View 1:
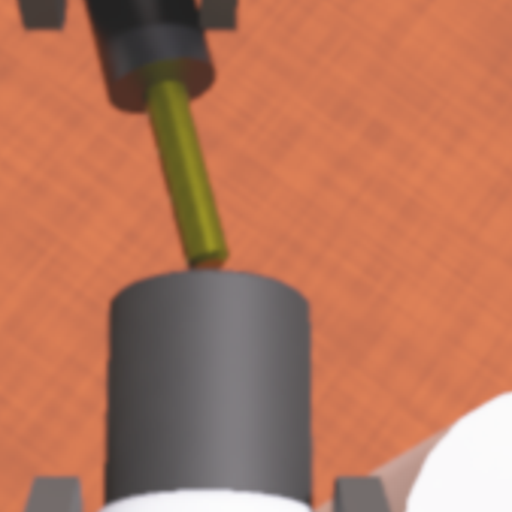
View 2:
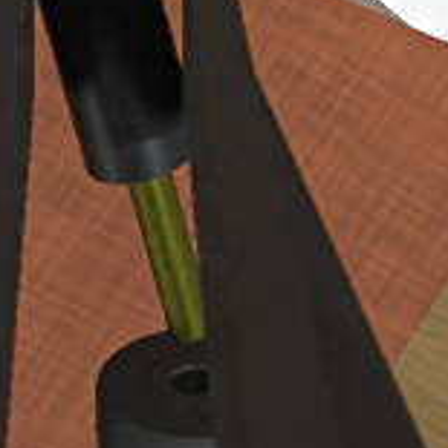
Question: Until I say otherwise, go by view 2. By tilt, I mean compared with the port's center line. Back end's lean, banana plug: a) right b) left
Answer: b
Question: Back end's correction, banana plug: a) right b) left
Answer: a
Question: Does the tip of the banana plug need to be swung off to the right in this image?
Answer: No.
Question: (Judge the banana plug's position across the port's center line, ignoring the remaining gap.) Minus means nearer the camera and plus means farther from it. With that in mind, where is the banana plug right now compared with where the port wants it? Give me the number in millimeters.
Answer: +1.1 mm
